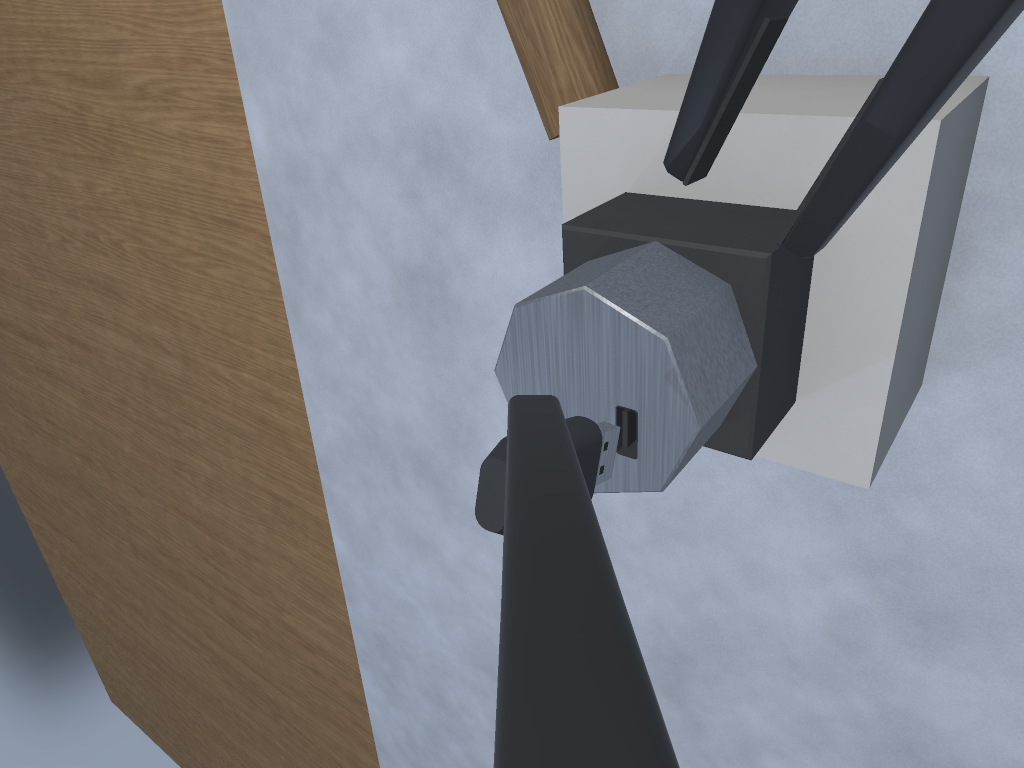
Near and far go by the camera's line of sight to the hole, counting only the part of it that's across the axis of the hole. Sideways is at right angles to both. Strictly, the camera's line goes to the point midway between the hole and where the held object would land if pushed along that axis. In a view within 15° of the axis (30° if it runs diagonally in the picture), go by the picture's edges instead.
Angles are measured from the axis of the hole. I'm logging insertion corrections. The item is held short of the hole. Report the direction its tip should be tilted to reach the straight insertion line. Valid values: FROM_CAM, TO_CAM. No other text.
TO_CAM
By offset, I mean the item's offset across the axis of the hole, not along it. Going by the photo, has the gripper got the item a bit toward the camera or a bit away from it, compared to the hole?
A bit toward the camera, 0.7 mm.
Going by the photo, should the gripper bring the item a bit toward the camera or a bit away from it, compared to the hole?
A bit away from the camera, 0.7 mm.
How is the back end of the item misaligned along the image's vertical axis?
Tilted up
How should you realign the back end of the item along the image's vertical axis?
Tilt it down
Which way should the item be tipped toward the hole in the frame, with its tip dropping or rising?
rising
